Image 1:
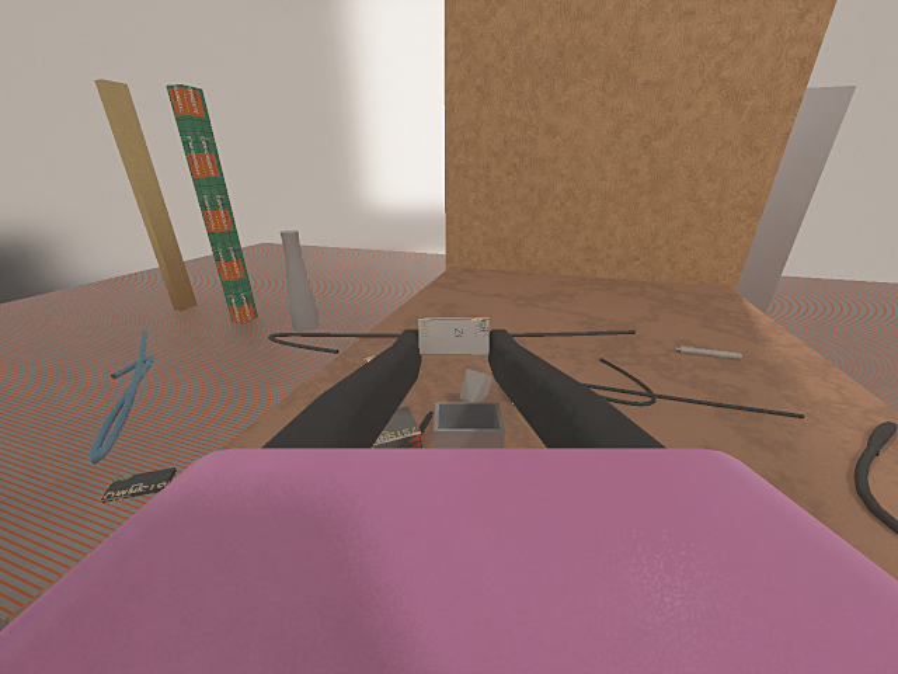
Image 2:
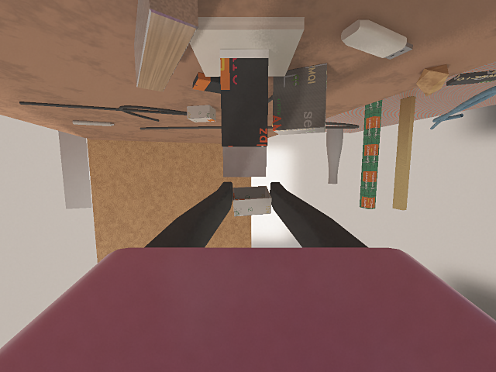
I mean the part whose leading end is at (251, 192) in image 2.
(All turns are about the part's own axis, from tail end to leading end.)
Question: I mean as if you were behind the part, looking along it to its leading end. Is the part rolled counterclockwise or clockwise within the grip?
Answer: clockwise
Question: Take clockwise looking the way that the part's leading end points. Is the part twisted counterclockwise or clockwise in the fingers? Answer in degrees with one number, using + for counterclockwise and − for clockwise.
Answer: -6
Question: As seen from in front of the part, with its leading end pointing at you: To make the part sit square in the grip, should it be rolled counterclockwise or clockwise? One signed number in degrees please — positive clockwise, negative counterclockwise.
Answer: +6
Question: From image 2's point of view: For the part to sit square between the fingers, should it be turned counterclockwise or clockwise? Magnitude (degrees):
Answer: clockwise, 6°
